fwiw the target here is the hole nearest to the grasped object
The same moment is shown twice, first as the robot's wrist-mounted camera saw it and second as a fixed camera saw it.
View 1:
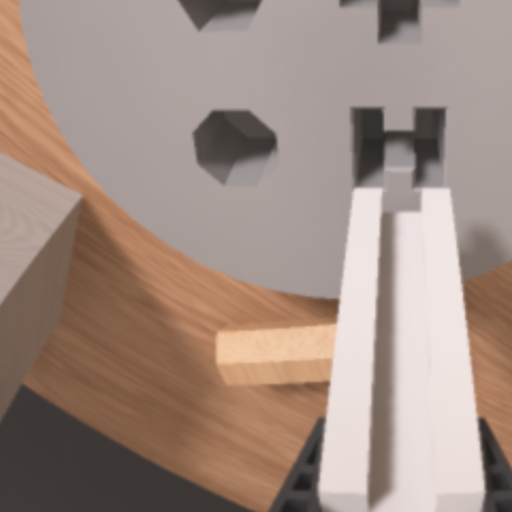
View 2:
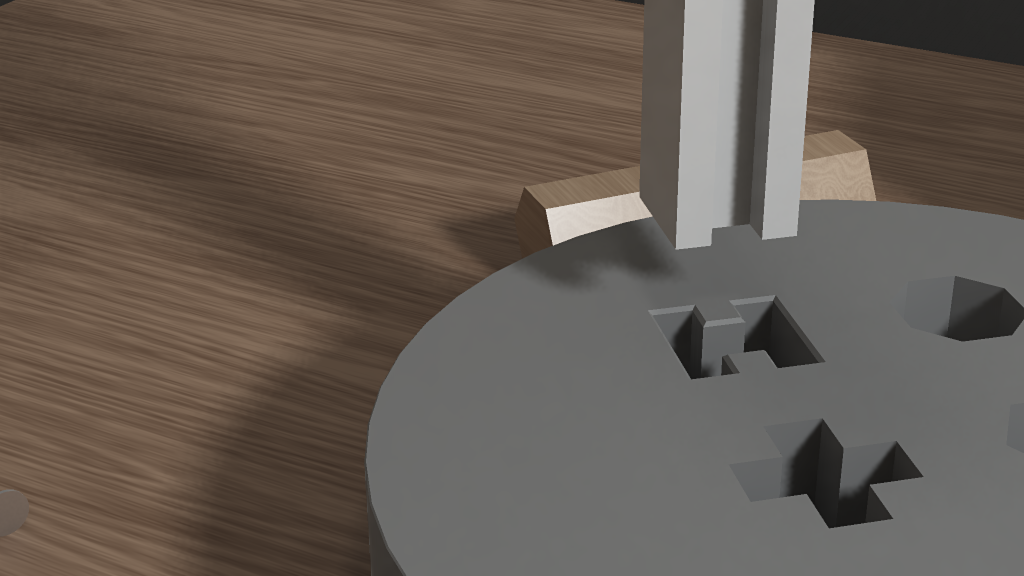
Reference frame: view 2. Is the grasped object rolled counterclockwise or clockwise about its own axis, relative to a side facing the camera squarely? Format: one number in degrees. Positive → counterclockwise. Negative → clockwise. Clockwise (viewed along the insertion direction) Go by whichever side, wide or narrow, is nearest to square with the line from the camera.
20

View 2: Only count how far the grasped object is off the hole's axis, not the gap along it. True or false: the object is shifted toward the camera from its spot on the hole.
False

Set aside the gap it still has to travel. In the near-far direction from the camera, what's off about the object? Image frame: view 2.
It's too far from the camera.

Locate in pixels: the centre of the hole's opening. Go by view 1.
[399, 151]

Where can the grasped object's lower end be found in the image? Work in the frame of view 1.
[401, 227]

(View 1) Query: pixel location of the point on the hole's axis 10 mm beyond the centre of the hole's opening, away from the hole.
[399, 165]

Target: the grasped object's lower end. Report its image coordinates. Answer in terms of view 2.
[716, 215]

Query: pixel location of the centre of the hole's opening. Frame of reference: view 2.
[734, 335]

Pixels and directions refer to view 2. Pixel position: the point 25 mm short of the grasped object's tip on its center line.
[720, 119]

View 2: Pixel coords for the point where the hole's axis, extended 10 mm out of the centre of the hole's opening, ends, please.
[736, 299]

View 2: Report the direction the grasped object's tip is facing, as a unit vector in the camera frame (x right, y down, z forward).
[0.01, 0.88, 0.47]

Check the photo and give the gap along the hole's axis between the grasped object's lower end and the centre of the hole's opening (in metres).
0.0251

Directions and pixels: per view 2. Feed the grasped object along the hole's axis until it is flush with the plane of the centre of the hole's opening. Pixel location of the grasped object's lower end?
[711, 306]

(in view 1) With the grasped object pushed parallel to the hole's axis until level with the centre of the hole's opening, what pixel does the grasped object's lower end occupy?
[401, 187]
